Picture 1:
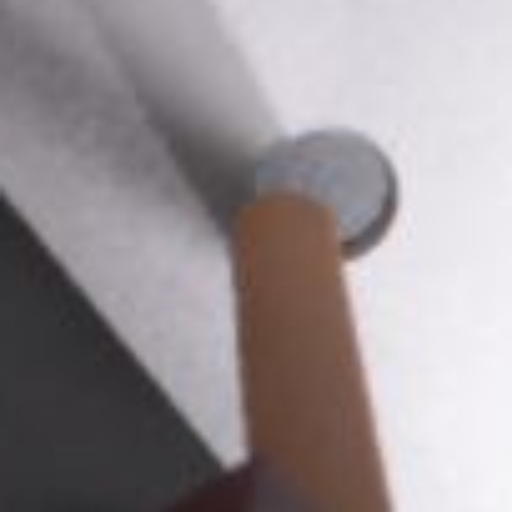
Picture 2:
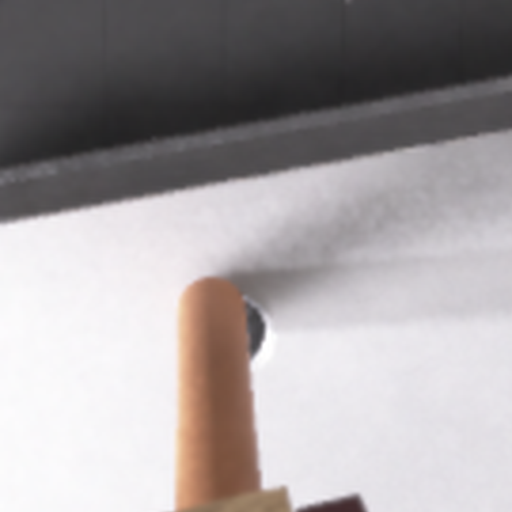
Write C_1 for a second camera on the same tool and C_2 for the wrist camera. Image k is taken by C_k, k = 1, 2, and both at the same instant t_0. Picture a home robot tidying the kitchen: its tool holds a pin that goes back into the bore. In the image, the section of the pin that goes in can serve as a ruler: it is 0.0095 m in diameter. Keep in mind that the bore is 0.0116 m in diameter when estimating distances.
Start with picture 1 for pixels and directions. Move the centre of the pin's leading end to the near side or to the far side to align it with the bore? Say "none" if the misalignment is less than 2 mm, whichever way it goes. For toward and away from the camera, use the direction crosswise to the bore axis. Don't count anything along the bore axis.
Near side
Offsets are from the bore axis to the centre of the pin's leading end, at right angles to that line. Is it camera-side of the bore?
No.
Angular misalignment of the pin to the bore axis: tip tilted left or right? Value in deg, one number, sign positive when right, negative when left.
-1
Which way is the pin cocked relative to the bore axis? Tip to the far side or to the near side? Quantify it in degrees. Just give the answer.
Far side, 1°
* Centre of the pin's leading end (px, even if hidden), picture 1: [282, 237]
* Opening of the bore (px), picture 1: [322, 196]
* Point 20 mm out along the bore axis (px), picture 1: [333, 289]
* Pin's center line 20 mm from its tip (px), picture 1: [296, 332]
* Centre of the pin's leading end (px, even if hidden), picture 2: [211, 307]
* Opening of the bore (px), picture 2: [226, 337]
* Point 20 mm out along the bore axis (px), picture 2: [229, 393]
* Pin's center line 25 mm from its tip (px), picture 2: [214, 381]
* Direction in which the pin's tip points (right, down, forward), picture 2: [-0.04, -0.30, 0.95]
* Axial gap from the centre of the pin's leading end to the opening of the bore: 0.3 mm
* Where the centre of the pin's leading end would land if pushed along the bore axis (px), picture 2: [210, 306]
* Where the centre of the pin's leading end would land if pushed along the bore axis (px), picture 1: [282, 236]
